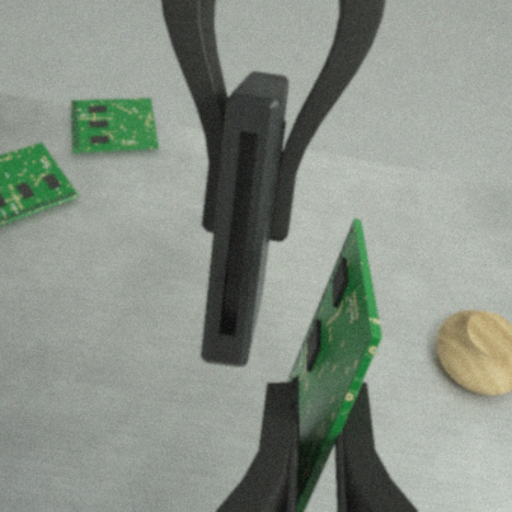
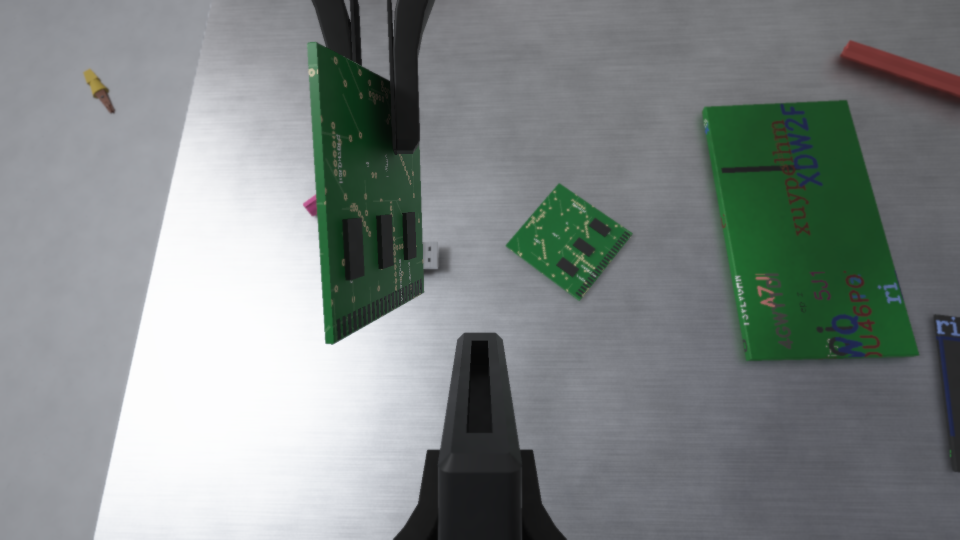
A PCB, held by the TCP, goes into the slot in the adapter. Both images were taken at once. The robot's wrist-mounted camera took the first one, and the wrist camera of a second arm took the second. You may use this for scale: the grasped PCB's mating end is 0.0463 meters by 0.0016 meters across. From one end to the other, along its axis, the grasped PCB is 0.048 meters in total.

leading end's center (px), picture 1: (318, 314)
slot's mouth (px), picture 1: (237, 238)
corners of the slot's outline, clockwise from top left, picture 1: (240, 131), (258, 133), (234, 336), (218, 334)
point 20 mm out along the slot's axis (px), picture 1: (224, 275)
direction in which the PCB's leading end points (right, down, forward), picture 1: [-0.02, -0.27, 0.96]
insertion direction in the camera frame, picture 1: [0.00, -0.26, 0.96]
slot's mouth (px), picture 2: (479, 375)
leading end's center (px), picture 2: (384, 313)
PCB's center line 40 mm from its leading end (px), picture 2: (376, 115)
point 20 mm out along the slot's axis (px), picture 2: (479, 271)
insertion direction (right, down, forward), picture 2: [0.00, 0.99, 0.14]
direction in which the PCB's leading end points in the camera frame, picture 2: [0.02, 0.99, 0.14]
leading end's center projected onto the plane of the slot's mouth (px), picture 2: (385, 357)
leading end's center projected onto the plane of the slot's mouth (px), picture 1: (318, 294)

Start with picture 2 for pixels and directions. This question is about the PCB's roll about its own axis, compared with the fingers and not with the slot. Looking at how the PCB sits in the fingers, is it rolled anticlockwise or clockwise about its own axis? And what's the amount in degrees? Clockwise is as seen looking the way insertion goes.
clockwise, 20.4°

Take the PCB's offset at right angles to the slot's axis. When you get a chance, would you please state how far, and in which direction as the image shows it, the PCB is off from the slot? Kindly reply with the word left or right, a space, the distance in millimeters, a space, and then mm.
left 18.6 mm

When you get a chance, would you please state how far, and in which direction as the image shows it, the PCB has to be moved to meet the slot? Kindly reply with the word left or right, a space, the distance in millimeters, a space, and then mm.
right 18.6 mm

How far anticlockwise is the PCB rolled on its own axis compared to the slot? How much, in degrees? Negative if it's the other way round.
-12.8

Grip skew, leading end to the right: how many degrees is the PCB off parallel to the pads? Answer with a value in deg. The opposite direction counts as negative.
0.0

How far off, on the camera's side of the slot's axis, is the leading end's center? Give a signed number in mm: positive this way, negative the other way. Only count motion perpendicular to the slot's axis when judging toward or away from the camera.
-12.9

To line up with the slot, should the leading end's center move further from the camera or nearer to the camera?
nearer

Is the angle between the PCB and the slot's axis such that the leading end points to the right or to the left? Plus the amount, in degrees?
right, 0.9°

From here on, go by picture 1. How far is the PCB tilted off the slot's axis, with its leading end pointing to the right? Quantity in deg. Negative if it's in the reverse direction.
-0.9
